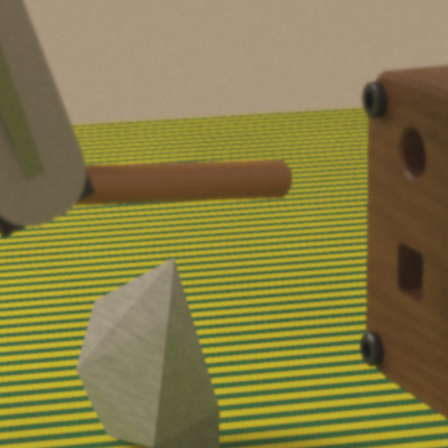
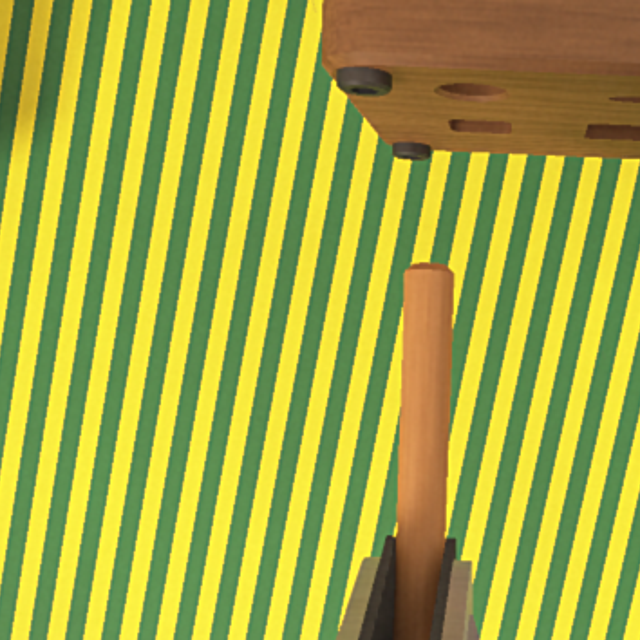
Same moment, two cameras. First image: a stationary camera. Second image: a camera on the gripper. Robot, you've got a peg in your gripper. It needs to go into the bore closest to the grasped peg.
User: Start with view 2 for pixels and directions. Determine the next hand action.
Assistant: Tilt the peg's rear end 4° away from the viewer, pivoting on its leading end. Move the peg 5 mm to the right and 4 mm toward the viewer. Then push it straight in.
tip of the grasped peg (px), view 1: [286, 178]
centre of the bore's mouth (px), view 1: [412, 154]
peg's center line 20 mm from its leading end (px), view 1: [180, 182]
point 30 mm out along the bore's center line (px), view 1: [256, 171]
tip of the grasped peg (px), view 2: [429, 264]
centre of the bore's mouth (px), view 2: [472, 92]
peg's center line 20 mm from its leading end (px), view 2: [425, 412]
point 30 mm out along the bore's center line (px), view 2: [465, 326]
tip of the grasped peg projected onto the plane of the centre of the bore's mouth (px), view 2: [434, 96]
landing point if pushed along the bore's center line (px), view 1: [397, 165]
